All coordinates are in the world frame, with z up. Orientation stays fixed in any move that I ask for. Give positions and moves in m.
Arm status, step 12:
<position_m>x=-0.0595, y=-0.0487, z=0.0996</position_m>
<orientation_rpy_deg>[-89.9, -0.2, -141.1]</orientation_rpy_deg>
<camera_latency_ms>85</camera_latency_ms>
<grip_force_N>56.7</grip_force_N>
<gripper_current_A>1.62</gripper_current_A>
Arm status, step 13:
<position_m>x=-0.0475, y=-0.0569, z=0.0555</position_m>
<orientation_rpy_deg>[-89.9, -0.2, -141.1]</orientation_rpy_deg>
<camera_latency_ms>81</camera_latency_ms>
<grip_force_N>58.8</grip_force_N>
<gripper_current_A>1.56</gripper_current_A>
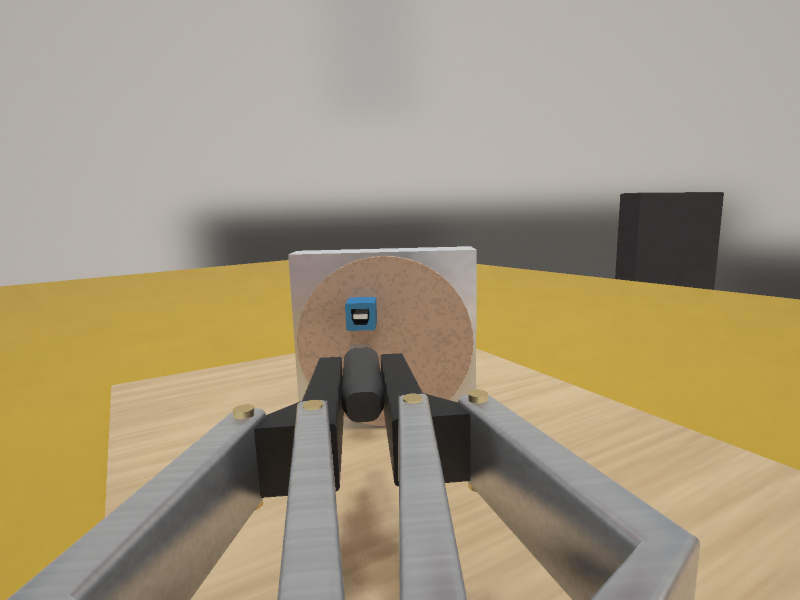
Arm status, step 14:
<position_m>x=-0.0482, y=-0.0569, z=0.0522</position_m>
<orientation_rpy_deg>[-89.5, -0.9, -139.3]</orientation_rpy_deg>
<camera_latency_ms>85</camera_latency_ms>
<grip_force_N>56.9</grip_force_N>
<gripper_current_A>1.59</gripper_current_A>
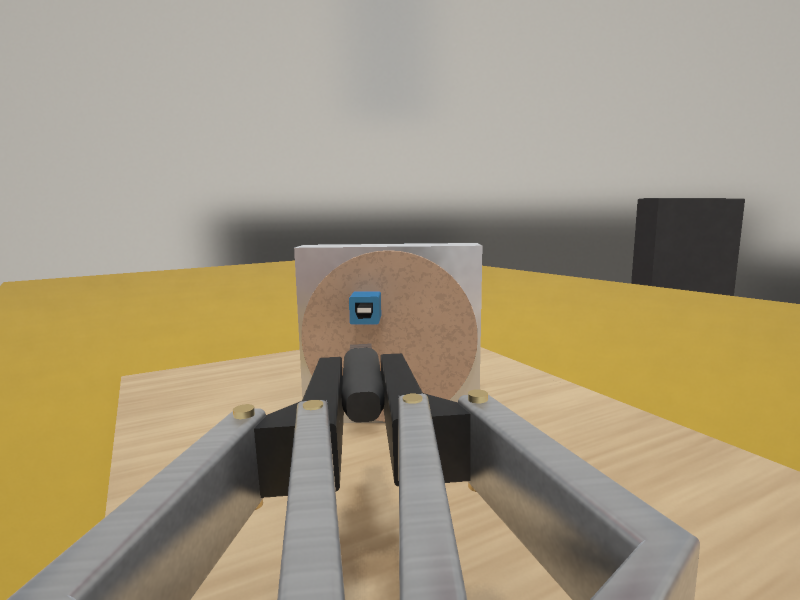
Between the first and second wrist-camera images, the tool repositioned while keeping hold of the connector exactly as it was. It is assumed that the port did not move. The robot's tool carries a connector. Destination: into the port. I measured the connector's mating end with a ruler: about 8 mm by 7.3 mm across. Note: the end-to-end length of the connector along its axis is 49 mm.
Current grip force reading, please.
56.9 N
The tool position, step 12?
x=-0.0595, y=-0.0487, z=0.0996
